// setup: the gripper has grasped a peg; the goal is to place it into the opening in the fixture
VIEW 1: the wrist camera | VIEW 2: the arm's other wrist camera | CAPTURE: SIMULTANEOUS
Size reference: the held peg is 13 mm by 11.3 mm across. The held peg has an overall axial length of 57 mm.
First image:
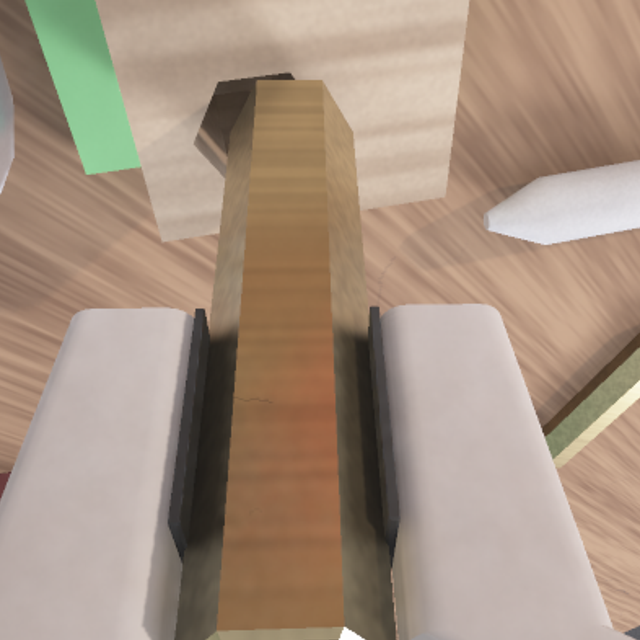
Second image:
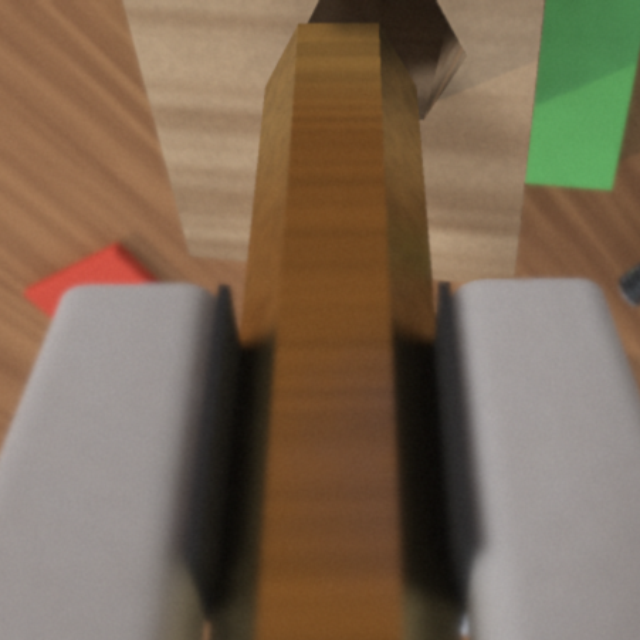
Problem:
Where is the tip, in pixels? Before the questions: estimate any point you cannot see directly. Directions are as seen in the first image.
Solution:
[292, 129]

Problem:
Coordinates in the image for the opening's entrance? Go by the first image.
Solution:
[261, 134]

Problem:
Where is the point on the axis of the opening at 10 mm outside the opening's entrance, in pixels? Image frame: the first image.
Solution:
[276, 188]

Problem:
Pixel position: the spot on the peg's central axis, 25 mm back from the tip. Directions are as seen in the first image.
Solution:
[290, 290]

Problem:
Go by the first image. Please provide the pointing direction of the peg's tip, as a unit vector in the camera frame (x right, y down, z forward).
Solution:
[-0.04, -0.79, 0.62]

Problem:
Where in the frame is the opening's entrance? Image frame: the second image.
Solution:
[381, 50]

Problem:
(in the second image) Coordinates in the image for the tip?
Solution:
[341, 83]

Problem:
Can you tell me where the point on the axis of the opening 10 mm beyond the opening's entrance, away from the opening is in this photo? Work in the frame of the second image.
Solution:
[359, 115]

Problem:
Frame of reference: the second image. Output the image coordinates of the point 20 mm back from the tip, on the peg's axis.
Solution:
[339, 237]

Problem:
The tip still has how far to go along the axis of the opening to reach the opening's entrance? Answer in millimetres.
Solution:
2.7 mm

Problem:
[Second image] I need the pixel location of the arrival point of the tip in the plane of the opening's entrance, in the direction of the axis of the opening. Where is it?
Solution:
[347, 66]

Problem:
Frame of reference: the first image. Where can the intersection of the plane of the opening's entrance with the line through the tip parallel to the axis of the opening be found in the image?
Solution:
[287, 116]

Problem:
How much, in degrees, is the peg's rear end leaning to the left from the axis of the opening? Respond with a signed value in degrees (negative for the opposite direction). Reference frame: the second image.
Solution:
-11

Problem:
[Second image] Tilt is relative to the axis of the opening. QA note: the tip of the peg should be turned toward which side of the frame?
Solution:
Right

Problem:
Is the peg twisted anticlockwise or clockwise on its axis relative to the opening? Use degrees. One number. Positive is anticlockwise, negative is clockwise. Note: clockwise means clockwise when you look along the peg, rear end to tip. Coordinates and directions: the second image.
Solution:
-2

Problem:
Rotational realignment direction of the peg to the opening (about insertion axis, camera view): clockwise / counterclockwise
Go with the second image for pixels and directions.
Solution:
counterclockwise

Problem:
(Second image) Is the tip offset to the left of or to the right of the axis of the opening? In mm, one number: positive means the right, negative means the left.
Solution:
-2.3

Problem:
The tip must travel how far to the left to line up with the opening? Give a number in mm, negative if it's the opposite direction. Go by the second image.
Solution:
-2.3

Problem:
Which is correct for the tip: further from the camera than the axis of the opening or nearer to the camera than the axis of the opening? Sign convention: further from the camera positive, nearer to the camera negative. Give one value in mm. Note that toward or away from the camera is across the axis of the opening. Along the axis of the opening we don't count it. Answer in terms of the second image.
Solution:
2.7

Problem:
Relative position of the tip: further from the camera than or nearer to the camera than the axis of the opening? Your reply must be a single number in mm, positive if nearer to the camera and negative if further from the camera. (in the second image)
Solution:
-2.7

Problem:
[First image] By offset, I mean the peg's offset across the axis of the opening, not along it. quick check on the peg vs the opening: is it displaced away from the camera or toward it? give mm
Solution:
toward the camera, 1.1 mm

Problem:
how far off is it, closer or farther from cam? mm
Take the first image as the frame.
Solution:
closer, 1.1 mm

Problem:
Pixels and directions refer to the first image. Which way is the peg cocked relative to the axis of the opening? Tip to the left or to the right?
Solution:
right
